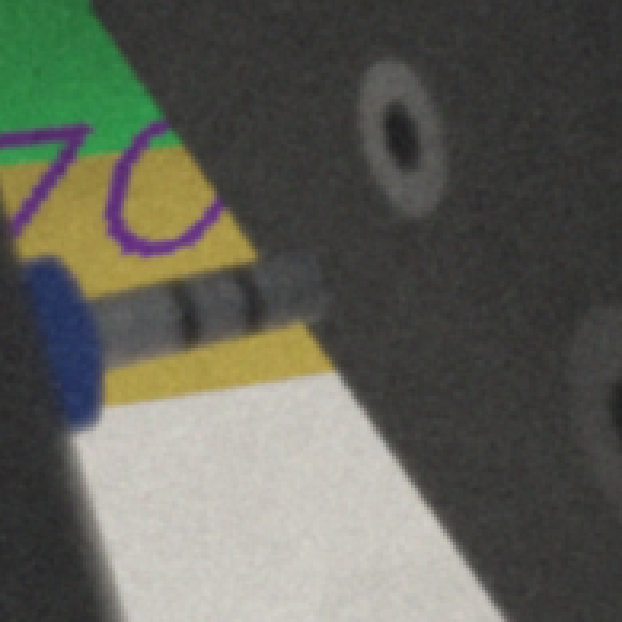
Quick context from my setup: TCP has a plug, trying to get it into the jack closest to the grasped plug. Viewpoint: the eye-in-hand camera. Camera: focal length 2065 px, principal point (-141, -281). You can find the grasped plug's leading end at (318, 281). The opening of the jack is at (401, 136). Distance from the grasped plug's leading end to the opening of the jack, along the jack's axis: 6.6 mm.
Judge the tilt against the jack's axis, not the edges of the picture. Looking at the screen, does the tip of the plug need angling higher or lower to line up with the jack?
Lower

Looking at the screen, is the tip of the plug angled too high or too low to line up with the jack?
Too high

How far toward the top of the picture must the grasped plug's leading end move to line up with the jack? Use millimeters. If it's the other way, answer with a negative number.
6

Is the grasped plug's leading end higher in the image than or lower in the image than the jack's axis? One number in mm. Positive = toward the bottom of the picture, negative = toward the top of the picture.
6
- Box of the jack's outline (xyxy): [382, 100, 421, 173]
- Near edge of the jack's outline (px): (419, 132)
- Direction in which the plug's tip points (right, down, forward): [0.94, -0.12, 0.33]
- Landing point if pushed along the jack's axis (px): (433, 258)
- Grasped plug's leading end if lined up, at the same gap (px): (288, 157)
